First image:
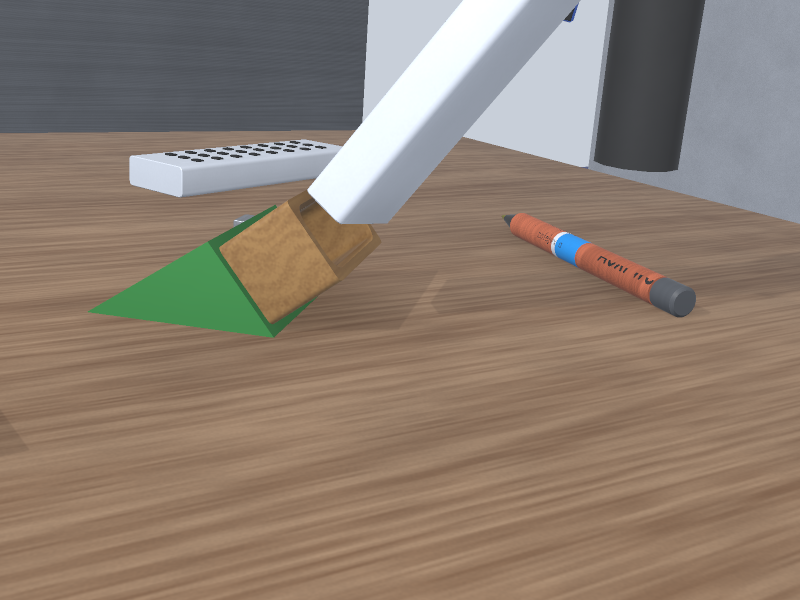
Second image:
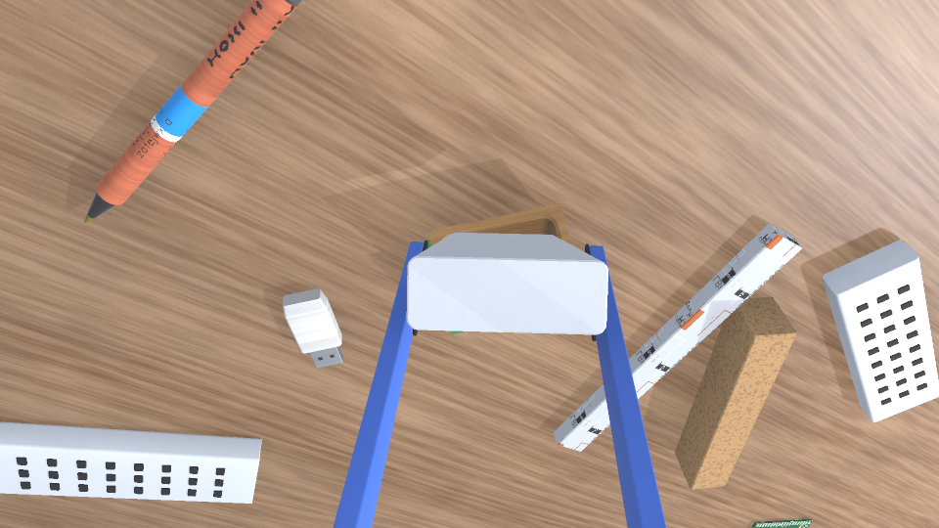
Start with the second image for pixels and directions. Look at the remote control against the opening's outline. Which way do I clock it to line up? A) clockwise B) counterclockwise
B

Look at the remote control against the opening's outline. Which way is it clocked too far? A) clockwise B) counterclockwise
A

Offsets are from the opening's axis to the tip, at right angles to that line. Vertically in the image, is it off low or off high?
Low

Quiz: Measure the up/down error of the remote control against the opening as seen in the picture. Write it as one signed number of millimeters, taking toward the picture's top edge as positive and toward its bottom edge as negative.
-2.0 mm

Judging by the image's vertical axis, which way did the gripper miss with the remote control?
Down

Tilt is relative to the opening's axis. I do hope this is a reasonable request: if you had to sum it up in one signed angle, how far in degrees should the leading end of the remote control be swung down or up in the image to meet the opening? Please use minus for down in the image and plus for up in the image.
-16°
